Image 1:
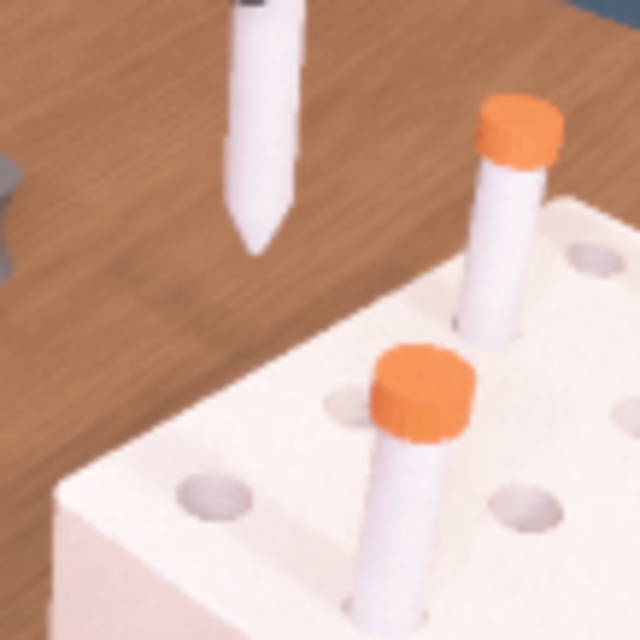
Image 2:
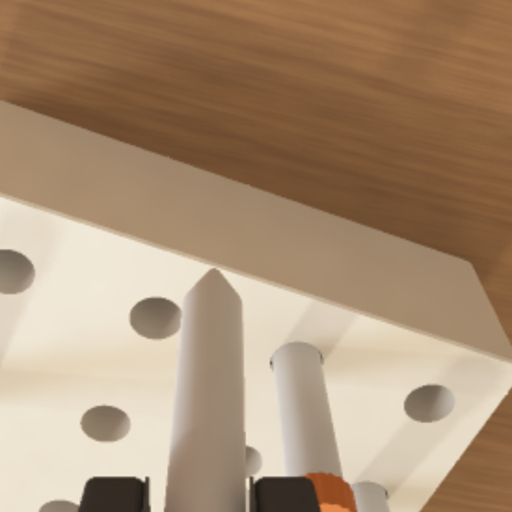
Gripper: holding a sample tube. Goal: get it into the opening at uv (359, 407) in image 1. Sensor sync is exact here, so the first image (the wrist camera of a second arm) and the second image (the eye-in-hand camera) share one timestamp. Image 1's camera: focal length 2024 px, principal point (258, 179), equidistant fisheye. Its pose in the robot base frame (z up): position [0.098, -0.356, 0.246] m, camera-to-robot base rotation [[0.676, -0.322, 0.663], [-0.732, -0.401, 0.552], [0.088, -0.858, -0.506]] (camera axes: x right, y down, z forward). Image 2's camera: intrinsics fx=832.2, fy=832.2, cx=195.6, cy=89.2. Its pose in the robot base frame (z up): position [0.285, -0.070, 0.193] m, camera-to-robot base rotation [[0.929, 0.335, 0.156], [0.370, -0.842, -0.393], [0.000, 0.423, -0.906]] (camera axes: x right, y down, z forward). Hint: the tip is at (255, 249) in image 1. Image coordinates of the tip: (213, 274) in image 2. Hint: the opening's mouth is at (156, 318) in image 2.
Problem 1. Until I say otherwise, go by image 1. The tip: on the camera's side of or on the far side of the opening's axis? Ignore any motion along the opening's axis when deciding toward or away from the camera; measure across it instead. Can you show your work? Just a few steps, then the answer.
Image 1: tip at (255, 249), opening at (359, 407)
Image 2: tip at (213, 274), opening at (156, 318)
Let g be the gap along the axis, d the offset away from image 1's camera, and s the offset to the right in image 1
s ≈ -21.1 mm
In image 1 it looks 24.5 mm out along the axis: 0.8 g + 0.59 d + 0.02 s = 24.5
In image 2 it looks 11.0 mm across the axis (right is positive): 0.94 d + 0.34 s = 11.0
Solving: g = 16.9 mm, d = 19.3 mm
Answer: Far side
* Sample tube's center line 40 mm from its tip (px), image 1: (266, 45)
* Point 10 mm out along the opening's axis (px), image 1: (366, 359)
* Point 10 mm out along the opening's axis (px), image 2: (154, 348)
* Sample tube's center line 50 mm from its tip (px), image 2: (206, 479)
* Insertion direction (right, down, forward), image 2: [0.00, -0.42, 0.91]
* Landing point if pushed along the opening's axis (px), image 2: (212, 226)
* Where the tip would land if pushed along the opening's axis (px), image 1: (247, 328)
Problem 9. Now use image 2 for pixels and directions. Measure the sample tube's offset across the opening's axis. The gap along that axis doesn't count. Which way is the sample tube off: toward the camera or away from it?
Toward the camera, 25.9 mm.
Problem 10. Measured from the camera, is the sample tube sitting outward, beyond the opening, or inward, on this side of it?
Inward
